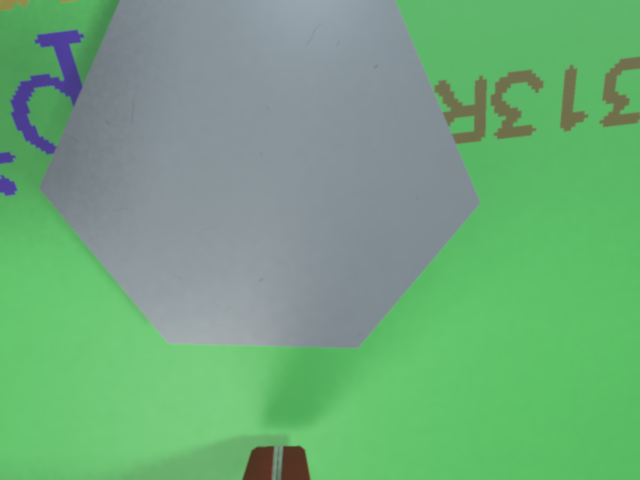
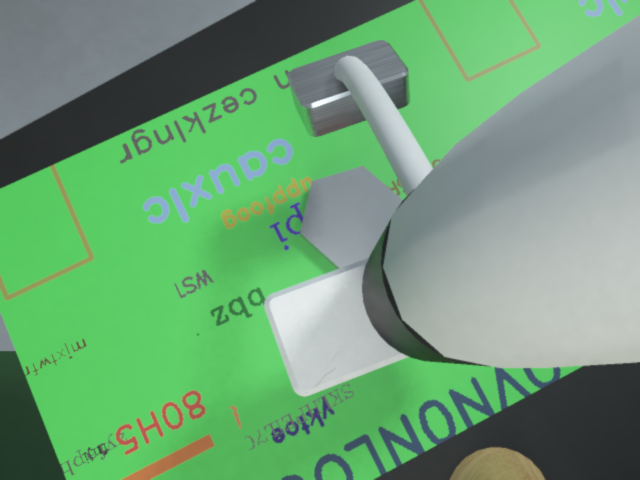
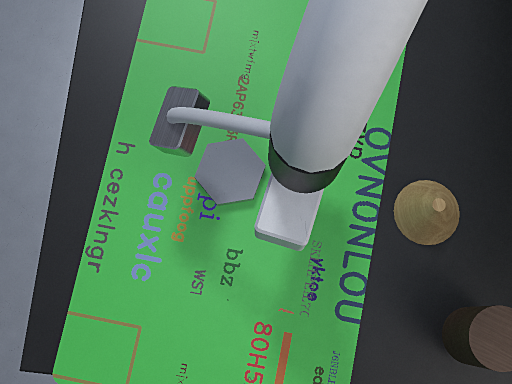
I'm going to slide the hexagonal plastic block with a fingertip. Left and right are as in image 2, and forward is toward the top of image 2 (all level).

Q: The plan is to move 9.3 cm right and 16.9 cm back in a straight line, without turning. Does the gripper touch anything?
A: Yes.
